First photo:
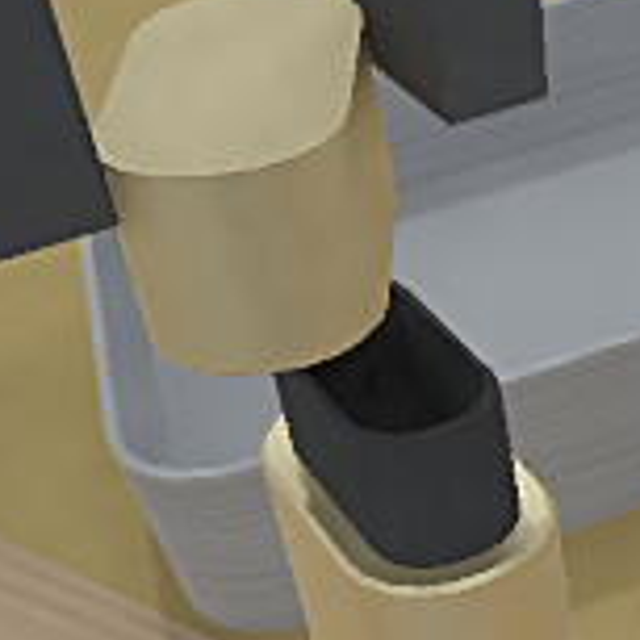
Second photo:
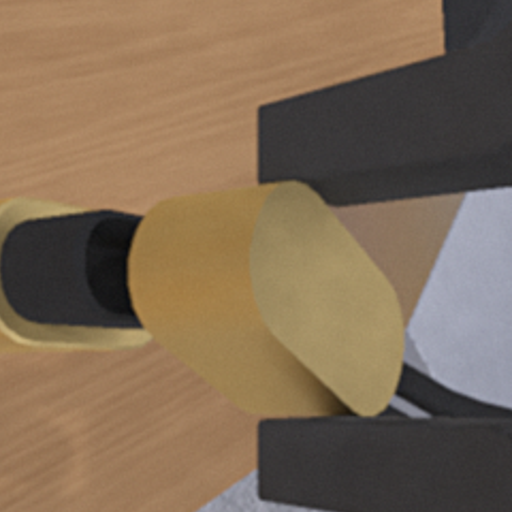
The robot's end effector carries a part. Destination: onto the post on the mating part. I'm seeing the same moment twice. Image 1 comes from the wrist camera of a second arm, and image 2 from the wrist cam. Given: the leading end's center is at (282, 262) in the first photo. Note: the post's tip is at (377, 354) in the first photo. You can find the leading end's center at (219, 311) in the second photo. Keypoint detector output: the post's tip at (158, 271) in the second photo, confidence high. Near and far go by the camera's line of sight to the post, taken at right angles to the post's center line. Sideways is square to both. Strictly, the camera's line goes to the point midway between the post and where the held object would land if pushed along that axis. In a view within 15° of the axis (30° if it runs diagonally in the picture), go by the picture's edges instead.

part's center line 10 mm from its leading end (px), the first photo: (255, 154)
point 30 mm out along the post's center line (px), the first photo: (307, 36)
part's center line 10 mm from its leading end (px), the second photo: (285, 308)
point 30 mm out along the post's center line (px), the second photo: (354, 254)
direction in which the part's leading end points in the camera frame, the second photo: [-0.83, 0.00, 0.56]
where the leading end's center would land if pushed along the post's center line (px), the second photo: (152, 314)
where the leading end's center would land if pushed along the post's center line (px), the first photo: (309, 371)
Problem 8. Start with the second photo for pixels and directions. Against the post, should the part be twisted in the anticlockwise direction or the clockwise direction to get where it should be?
anticlockwise
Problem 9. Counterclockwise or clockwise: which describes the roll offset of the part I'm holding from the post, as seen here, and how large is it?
Clockwise, 27°.
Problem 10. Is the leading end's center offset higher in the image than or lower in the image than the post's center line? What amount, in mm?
lower, 6 mm
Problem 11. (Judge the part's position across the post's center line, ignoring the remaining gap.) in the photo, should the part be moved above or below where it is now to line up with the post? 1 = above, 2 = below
1
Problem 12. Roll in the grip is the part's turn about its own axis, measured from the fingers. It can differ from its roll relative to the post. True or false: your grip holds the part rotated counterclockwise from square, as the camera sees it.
False
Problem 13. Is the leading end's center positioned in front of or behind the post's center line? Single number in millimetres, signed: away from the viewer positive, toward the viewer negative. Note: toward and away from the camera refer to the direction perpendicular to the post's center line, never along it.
-2
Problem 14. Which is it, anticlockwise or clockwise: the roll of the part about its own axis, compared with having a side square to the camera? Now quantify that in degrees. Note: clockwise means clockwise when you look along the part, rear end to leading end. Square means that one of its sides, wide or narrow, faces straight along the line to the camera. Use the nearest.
clockwise, 32°
